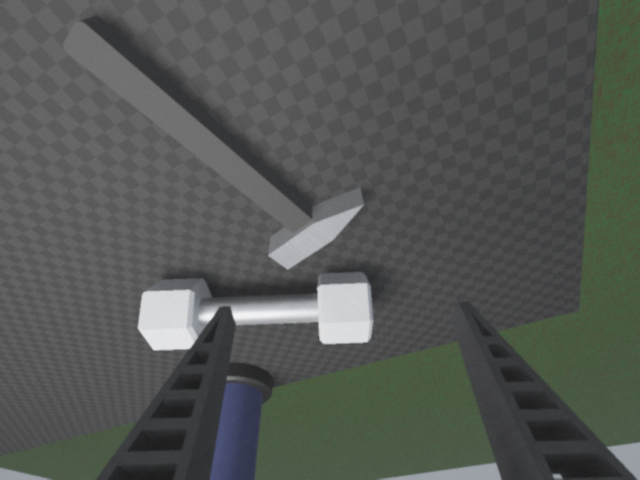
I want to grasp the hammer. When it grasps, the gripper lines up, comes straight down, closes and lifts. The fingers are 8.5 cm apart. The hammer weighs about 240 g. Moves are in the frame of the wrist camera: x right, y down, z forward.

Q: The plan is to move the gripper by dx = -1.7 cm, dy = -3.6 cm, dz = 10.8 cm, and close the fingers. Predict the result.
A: It's held firmly, and lifts cleanly.

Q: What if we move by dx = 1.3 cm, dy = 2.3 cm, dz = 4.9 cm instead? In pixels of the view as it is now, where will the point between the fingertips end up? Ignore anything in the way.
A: (361, 335)

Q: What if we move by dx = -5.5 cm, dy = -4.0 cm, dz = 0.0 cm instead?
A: (202, 210)

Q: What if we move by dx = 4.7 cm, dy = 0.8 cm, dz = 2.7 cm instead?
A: (441, 317)

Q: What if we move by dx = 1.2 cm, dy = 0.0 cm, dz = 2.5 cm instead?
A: (366, 300)
